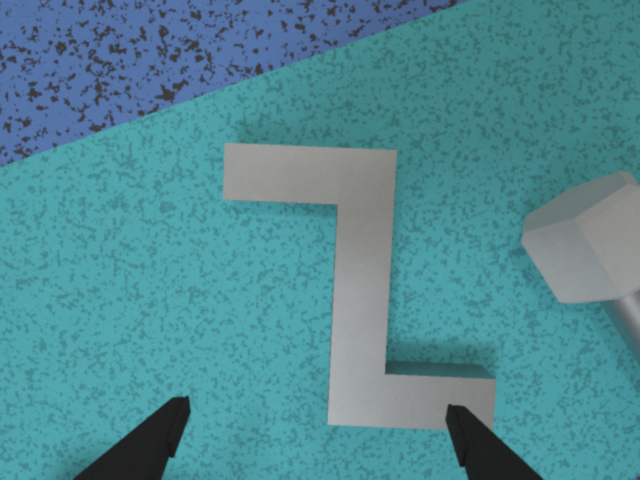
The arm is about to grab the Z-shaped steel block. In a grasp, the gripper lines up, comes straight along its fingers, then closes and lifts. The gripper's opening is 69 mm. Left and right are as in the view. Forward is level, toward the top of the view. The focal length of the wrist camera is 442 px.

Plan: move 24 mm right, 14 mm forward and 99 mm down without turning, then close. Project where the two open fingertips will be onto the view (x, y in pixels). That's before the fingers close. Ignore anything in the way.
[299, 287] and [440, 291]

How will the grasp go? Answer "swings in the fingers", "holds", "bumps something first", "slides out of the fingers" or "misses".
holds
